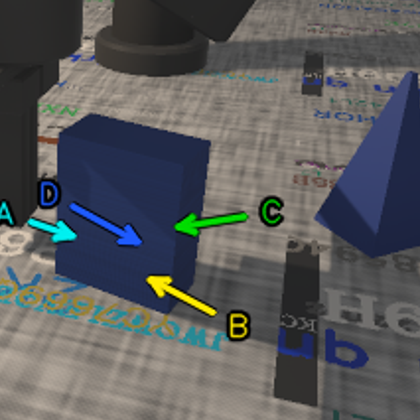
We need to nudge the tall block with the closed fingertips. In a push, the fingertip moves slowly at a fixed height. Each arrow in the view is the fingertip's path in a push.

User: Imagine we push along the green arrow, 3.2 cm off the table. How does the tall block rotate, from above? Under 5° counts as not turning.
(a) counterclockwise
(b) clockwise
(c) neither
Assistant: b
